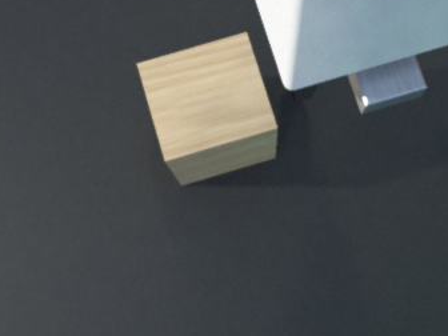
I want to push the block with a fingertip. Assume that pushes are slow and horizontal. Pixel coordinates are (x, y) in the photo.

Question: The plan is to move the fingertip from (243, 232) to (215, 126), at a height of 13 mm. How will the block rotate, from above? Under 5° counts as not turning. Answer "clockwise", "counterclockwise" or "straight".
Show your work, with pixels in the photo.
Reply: In the photo, it goes mostly up.
The center of mass is at (211, 114). Projected to the push's height, it's at (213, 120).
The push's line passes through the center of mass.
Pushing up, through the center of mass, slides it with almost no turn.
Answer: straight
